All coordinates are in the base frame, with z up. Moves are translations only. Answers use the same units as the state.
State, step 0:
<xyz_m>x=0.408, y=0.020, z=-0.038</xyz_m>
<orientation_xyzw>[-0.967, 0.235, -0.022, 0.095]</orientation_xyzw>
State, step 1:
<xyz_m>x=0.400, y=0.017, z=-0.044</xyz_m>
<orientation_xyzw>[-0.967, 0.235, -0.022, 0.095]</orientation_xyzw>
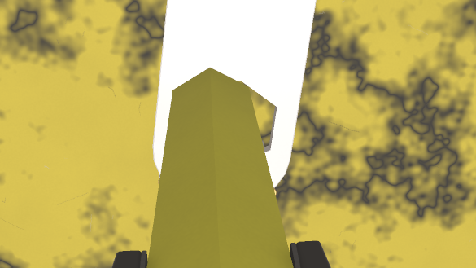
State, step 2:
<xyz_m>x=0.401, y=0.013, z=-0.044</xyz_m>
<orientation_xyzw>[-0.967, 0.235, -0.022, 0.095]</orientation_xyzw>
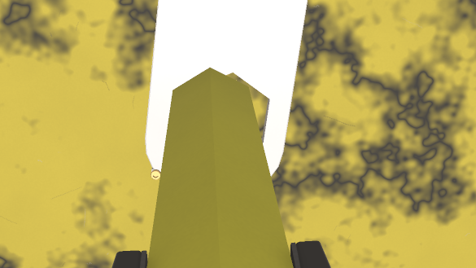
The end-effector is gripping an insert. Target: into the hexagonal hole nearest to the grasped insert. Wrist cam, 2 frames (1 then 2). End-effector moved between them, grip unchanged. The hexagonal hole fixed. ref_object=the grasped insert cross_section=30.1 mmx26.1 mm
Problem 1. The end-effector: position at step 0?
x=0.408, y=0.020, z=-0.038
